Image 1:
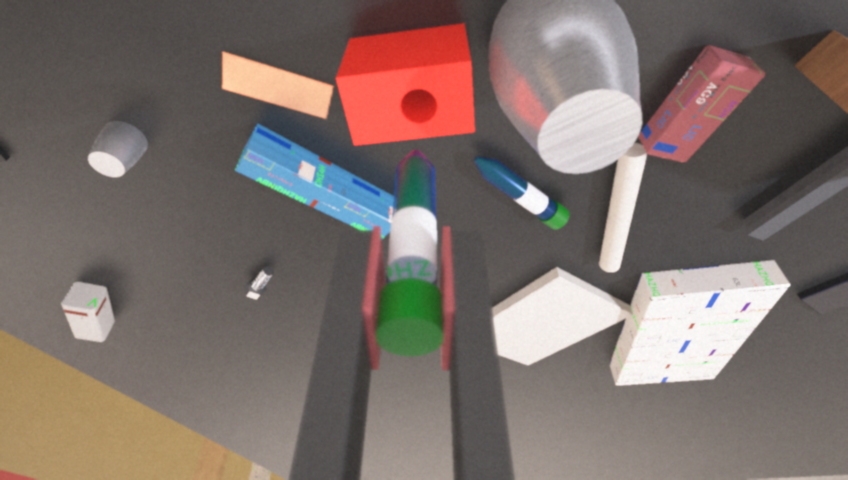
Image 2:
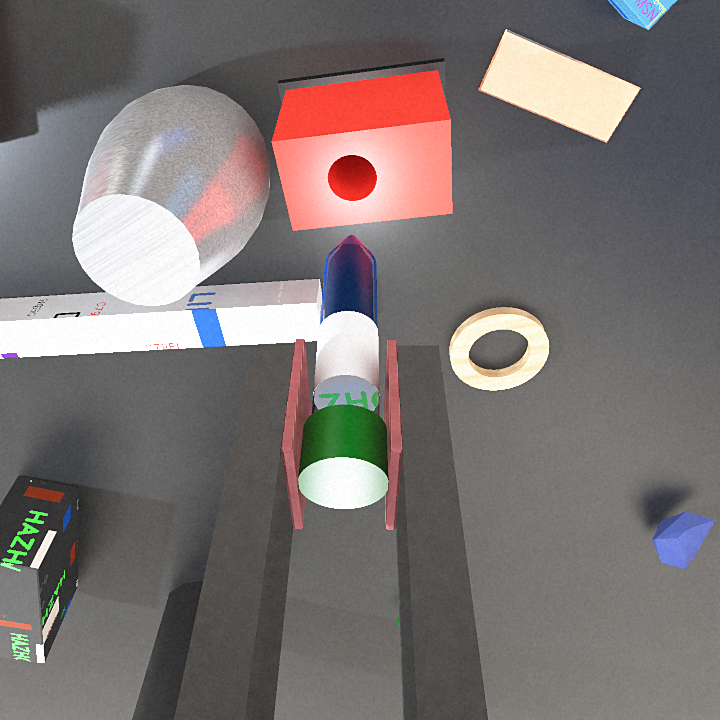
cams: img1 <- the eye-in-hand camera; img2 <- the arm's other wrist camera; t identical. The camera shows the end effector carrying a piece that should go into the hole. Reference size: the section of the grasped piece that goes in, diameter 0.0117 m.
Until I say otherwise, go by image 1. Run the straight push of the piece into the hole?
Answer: Yes. It's lined up and straight, so guide it straight in.
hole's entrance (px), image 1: (418, 106)
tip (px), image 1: (416, 153)
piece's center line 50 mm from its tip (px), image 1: (412, 270)
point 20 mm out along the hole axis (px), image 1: (417, 134)
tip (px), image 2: (351, 240)
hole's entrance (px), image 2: (352, 178)
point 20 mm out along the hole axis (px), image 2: (350, 215)
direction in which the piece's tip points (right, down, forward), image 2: [0.01, -0.70, 0.72]
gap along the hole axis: 31.4 mm
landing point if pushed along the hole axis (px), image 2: (353, 178)
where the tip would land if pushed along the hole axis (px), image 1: (417, 106)
